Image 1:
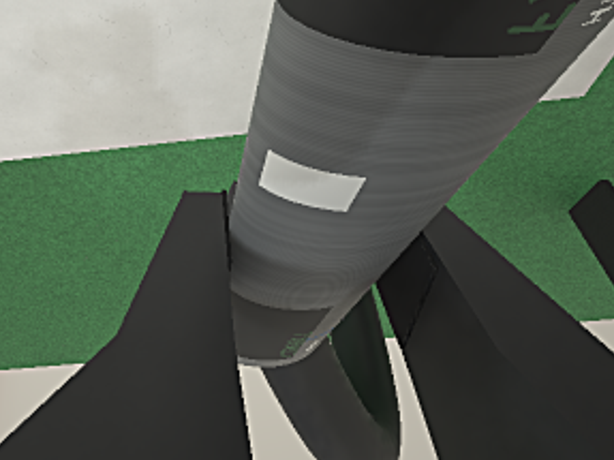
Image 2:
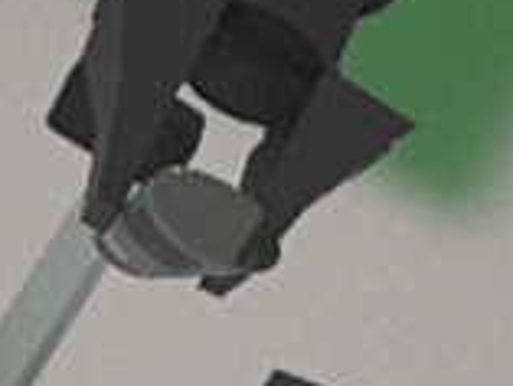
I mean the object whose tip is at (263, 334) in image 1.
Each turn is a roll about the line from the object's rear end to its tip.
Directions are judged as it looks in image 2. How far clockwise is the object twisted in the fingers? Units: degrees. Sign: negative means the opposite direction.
4.3
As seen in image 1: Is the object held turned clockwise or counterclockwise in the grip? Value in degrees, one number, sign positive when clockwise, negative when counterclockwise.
-4.3
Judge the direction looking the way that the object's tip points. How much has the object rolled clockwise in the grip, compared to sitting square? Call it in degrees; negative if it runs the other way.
-4.3
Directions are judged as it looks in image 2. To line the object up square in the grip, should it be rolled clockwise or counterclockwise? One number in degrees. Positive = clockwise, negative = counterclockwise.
-4.3
